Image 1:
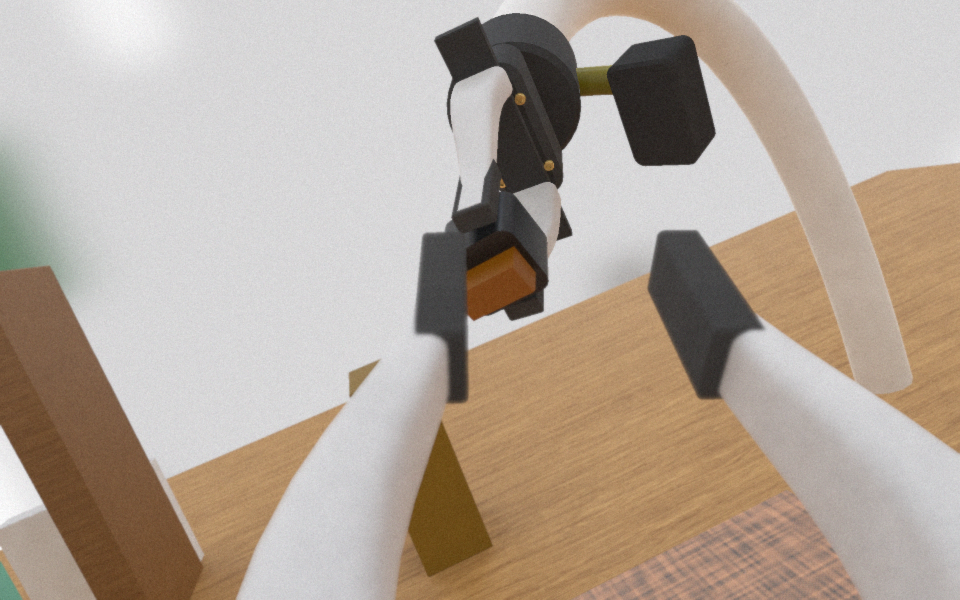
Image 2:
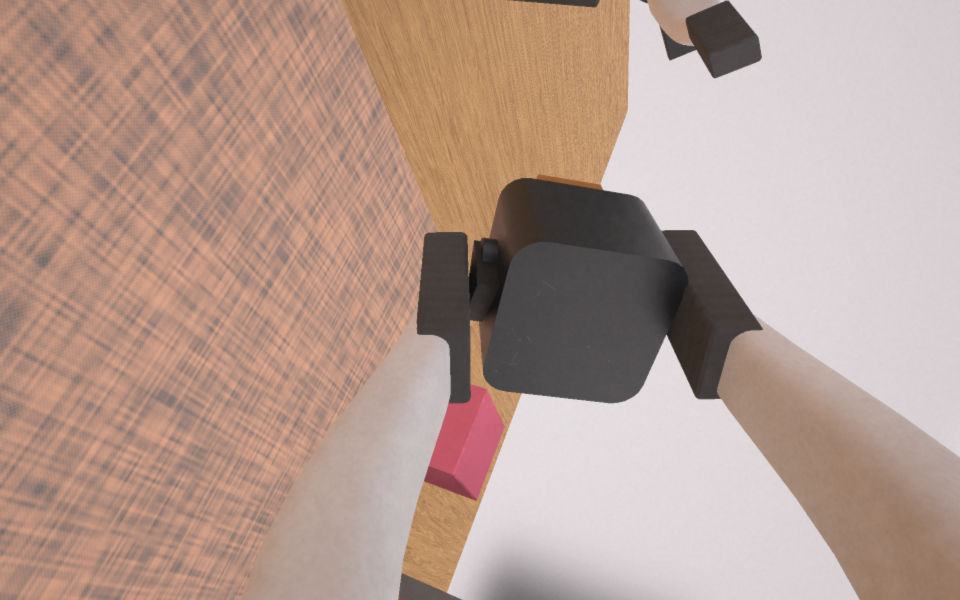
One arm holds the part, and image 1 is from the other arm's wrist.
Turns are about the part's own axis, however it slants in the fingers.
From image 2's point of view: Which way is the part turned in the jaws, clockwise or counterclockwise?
clockwise
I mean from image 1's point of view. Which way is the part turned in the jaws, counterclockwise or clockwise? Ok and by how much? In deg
11° counterclockwise
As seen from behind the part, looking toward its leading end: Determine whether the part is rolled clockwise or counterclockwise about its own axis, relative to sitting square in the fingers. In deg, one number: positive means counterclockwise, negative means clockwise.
-11
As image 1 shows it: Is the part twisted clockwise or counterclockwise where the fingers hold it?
counterclockwise
